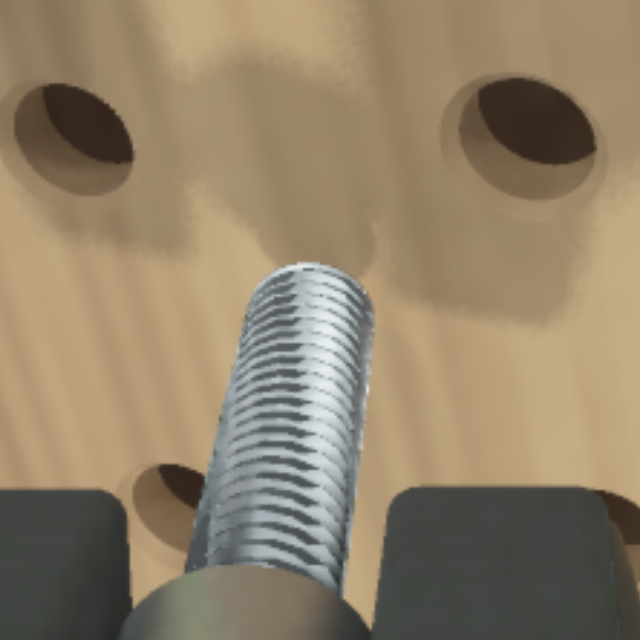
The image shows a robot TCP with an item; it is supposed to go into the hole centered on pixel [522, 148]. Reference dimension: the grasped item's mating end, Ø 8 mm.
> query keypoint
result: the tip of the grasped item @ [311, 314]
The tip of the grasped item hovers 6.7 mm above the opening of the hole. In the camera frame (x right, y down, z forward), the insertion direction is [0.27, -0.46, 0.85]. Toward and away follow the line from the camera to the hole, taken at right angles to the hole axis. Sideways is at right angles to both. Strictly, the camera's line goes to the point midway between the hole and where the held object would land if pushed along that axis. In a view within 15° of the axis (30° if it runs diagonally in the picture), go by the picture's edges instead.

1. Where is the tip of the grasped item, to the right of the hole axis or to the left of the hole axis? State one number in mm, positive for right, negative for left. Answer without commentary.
-6.2
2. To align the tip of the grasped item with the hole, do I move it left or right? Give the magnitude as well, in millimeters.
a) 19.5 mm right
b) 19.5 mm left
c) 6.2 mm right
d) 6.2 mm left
c
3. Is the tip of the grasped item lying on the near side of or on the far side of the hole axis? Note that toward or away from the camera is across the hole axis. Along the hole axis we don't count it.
far side
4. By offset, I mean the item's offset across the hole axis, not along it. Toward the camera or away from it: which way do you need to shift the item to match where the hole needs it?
Toward
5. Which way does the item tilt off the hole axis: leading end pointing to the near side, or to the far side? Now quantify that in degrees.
11.4° to the far side
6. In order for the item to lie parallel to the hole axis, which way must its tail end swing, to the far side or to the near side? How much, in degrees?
11.4° to the far side
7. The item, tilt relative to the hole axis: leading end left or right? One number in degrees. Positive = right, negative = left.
-12.0
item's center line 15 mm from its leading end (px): [284, 469]
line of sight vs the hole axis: 35.7°
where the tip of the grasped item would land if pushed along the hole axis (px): [349, 251]
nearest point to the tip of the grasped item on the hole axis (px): [491, 210]
